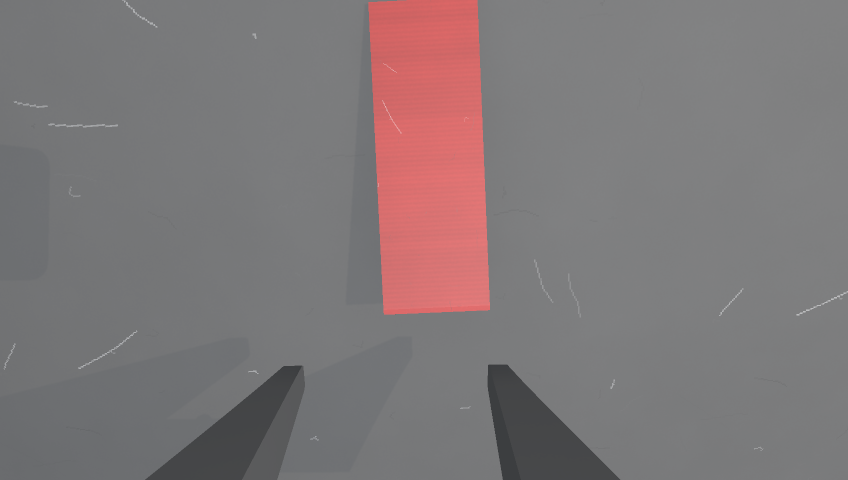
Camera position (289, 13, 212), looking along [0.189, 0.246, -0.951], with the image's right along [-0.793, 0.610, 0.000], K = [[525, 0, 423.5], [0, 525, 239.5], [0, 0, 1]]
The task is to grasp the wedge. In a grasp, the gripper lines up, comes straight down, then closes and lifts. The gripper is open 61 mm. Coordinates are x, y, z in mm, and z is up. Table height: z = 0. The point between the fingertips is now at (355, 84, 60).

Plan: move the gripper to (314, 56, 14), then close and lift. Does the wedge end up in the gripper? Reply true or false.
true

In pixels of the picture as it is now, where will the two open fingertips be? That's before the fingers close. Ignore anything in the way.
(360, 202) and (517, 201)

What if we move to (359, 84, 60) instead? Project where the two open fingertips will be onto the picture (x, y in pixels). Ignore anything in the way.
(294, 382) and (477, 381)

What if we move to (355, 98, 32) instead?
(342, 360) and (499, 359)

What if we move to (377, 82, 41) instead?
(266, 374) and (429, 373)
